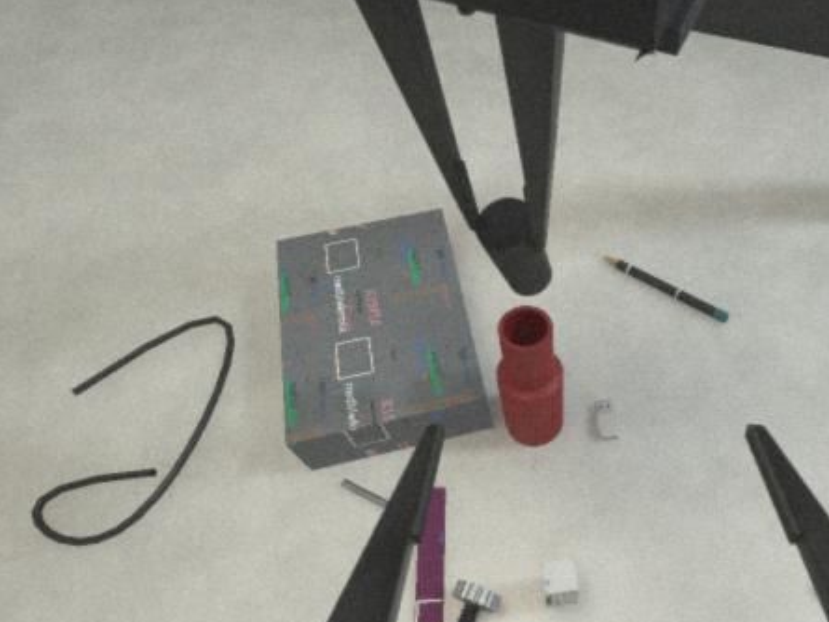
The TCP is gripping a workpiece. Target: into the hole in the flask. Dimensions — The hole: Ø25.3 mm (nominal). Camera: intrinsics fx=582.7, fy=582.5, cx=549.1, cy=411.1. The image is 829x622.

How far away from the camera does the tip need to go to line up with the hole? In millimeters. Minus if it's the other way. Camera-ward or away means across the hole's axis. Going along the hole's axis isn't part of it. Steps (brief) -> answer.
Tip at (530, 276), hole at (525, 327)
Gap along the axis ≈ 43.8 mm
Pushed straight in, it lands at (534, 328)
Its miss has a component of 1.7 px closer to the camera
Scale that way ≈ 1.46 px/mm
Offset = 1.7 / 1.46 = 1.2 mm
So: 1.2
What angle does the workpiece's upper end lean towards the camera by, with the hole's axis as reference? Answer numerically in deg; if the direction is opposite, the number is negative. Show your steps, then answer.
Tip at (530, 276)
30 mm back along its center line: (512, 241)
If it were straight, that would be at (526, 231)
The difference has a component of 7.6 px closer to the camera
At about 1.66 px/mm, that's 7.6 / 1.66 = 4.6 mm
Its upper end leans asin(4.6 / 30) = 9° that way, so its tip points farther from the camera
So: 9
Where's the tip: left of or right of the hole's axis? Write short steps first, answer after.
Tip at (530, 276), hole at (525, 327)
Gap along the axis ≈ 43.8 mm
Pushed straight in, it lands at (534, 328)
Its miss has a component of 8.8 px right
Scale that way ≈ 1.78 px/mm
Offset = 8.8 / 1.78 = 4.9 mm
So: right
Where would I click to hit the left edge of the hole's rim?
(502, 329)
